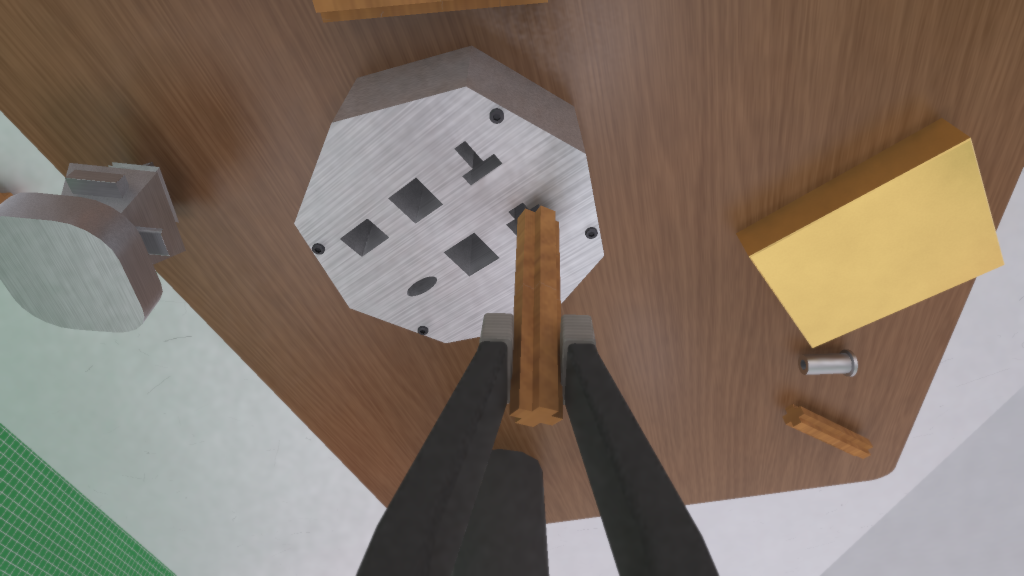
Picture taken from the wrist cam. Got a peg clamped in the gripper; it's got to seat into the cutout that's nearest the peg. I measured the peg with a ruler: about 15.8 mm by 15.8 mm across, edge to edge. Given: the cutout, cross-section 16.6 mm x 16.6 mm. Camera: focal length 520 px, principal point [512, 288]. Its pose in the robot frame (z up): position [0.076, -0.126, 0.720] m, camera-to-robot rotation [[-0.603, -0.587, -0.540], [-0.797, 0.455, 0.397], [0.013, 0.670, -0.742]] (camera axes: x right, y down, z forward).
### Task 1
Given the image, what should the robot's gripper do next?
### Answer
Tilt the peg's tail end 4° right and 12° to the near side, pivoting on its tip. Roll it 25° clockwise, as seen from its tail end. Shift the peg 4.6 mm left and 1.9 mm to the far side. Then slide it straight in.
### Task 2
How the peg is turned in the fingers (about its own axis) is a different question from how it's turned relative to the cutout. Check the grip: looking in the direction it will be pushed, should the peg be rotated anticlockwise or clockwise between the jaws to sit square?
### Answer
It should be rotated anticlockwise between the jaws.
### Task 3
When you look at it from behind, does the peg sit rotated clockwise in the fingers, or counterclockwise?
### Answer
clockwise
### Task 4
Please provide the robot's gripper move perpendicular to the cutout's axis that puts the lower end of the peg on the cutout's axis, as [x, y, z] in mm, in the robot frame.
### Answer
[0.8, 4.9, 0.0]
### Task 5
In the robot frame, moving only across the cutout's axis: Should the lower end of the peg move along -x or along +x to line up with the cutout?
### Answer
+x
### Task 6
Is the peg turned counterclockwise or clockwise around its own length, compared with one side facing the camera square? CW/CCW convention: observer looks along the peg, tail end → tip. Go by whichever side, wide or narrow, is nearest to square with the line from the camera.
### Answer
Clockwise
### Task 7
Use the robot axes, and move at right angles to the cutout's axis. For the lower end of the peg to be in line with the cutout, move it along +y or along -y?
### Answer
+y
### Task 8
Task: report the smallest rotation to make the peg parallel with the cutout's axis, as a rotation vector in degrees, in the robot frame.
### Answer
[10, 8, 0]
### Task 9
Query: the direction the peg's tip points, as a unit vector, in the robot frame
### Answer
[0.14, -0.17, -0.98]
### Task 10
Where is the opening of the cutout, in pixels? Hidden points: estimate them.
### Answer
[527, 220]
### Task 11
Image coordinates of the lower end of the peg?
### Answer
[538, 220]
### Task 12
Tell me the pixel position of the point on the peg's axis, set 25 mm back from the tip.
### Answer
[537, 268]
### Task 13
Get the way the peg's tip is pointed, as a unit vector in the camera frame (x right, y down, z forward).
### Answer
[0.04, -0.81, 0.58]
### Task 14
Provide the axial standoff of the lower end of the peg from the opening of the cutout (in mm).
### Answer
3.1 mm
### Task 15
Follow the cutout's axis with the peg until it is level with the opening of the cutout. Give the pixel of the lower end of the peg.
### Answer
[537, 215]
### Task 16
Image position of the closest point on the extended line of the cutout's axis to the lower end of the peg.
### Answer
[527, 224]
